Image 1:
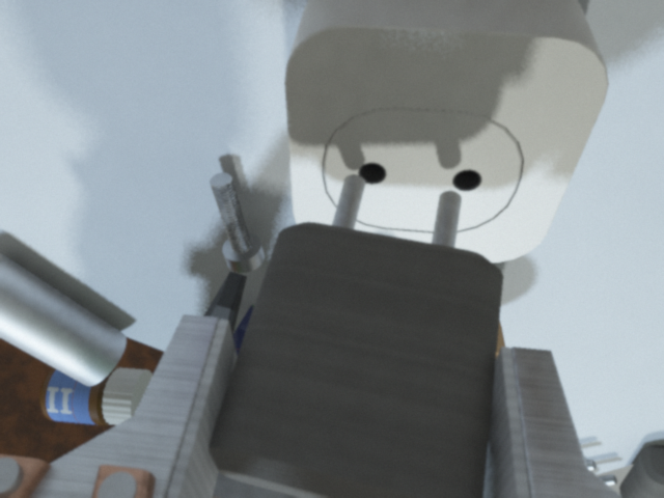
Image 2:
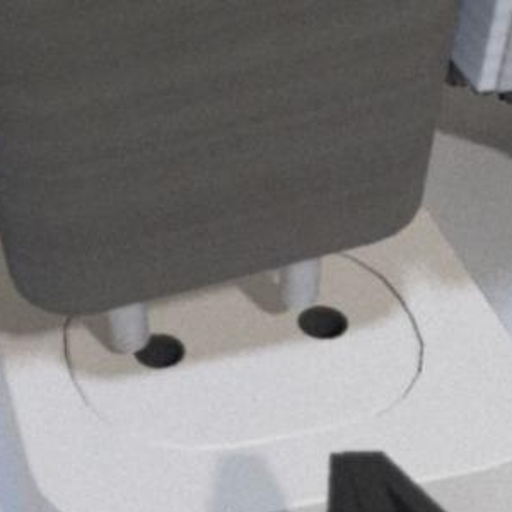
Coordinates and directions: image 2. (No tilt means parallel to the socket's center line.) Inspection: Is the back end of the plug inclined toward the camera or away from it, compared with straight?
The back end is inclined 13° toward the camera.

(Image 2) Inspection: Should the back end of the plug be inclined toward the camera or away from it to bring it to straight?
The back end should be inclined 13° away from the camera.

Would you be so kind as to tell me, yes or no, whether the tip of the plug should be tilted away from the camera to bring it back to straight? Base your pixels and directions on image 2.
No

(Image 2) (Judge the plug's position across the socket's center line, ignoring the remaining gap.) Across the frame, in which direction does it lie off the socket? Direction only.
left

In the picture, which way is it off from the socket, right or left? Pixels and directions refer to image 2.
left

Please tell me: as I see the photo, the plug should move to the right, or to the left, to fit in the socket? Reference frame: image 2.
To the right

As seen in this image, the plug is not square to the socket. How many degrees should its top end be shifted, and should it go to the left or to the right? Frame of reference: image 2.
3 degrees, to the right

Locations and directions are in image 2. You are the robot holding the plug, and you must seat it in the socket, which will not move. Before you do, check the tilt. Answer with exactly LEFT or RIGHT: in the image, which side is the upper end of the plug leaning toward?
LEFT

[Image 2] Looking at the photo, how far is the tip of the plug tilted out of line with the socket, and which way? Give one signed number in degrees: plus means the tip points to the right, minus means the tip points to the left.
3°

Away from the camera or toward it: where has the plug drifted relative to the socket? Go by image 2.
Toward it

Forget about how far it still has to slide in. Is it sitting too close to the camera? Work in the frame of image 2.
Yes
